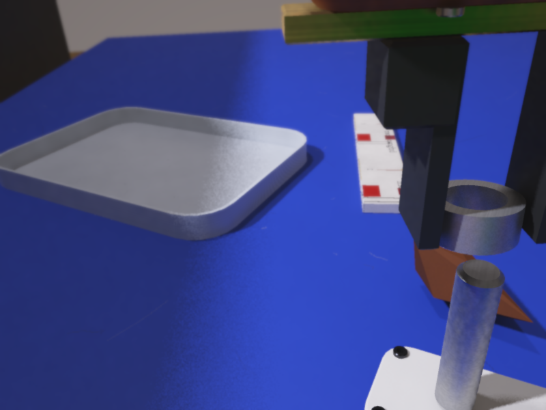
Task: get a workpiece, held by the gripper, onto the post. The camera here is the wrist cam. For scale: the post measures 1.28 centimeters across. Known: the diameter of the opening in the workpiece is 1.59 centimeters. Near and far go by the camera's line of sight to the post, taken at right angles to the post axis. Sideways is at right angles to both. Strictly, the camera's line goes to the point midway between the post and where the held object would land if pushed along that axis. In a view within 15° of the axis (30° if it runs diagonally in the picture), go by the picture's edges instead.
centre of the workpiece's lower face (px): (469, 233)
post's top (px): (481, 269)
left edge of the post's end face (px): (462, 265)
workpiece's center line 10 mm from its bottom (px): (474, 198)
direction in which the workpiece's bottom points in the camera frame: [0.06, 0.91, 0.42]
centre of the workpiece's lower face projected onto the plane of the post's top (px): (462, 270)

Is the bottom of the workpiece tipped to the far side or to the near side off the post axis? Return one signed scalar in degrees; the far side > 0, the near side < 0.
-3.9

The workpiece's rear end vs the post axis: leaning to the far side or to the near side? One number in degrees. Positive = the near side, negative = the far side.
-3.9

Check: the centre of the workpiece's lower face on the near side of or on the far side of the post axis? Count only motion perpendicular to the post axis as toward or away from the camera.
near side

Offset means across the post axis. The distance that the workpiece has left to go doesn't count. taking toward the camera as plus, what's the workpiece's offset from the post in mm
+2.5 mm

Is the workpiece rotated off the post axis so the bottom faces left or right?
right

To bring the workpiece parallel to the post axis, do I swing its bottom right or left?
left
